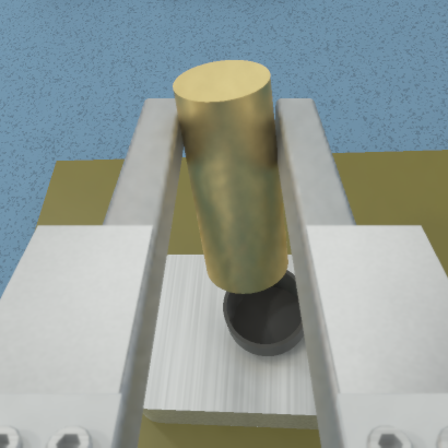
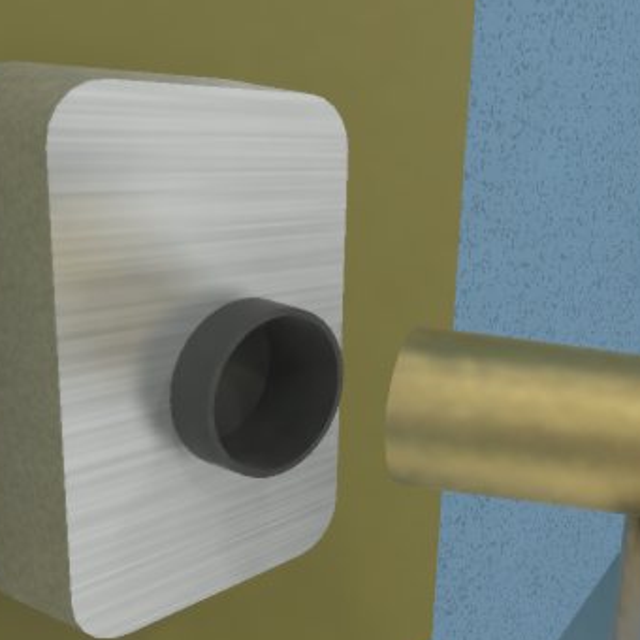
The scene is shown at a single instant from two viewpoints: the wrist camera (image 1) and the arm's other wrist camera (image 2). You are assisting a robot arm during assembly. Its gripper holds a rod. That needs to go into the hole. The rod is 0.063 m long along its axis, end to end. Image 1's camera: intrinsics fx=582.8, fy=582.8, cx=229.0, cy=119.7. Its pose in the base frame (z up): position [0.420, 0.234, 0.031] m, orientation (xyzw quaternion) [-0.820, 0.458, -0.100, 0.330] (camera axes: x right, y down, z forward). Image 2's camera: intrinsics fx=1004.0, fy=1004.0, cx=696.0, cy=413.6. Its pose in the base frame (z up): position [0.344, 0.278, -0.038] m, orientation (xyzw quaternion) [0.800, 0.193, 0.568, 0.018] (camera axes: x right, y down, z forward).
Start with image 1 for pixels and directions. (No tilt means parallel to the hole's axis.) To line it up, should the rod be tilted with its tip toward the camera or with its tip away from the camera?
Tilt it 21° with its tip away from the camera.

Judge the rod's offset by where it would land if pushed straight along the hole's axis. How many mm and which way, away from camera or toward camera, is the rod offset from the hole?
4.1 mm away from the camera.

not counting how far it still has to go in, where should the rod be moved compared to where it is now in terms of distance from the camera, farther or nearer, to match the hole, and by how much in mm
nearer, 4.1 mm

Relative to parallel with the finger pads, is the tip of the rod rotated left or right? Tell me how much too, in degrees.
7° right
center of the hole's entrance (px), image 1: [265, 304]
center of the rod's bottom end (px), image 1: [247, 263]
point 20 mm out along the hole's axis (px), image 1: [259, 279]
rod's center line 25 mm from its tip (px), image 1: [238, 197]
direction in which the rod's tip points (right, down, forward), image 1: [0.12, 0.87, 0.47]
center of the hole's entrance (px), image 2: [280, 393]
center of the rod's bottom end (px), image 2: [412, 405]
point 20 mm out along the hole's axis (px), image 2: [375, 424]
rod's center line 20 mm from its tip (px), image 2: [536, 421]
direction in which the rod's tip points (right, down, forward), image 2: [-0.99, -0.13, 0.00]
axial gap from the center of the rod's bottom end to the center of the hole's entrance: 24.3 mm
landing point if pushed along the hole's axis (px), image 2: [296, 369]
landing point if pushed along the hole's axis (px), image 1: [255, 294]
